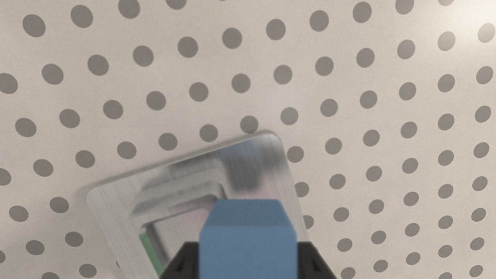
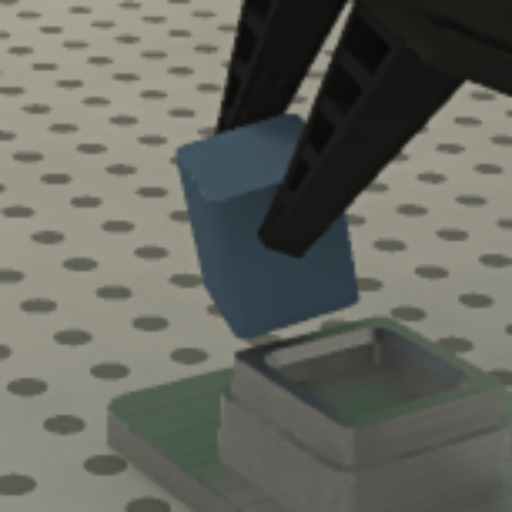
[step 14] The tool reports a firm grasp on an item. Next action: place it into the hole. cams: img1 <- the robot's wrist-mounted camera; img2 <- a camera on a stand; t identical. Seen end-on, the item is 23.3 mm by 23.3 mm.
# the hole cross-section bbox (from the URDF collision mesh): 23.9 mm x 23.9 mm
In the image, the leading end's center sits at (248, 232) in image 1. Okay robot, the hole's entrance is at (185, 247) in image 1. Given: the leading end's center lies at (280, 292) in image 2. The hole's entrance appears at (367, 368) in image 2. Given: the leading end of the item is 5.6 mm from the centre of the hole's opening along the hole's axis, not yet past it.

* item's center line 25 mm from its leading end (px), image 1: (248, 269)
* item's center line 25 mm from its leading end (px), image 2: (257, 169)
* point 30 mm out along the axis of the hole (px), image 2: (379, 203)
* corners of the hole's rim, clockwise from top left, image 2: (270, 357), (379, 329), (465, 379), (354, 411)
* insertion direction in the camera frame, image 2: [-0.05, 0.89, 0.46]
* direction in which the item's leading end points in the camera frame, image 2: [0.15, 0.80, 0.58]
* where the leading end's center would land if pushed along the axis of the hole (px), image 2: (279, 321)
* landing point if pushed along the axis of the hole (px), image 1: (246, 223)
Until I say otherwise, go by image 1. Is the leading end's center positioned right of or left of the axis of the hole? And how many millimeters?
right, 22 mm
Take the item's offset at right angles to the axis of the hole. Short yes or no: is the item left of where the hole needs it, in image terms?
No
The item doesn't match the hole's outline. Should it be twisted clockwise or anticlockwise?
anticlockwise
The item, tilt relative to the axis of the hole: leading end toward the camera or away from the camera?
away
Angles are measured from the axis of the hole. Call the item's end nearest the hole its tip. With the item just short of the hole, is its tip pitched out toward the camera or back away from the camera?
Back away from the camera
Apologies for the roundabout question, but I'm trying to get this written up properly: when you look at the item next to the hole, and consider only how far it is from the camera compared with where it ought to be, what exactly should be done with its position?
Move it farther from the camera
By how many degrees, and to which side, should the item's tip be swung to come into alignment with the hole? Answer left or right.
6 degrees, left
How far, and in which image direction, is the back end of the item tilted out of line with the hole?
6° to the left
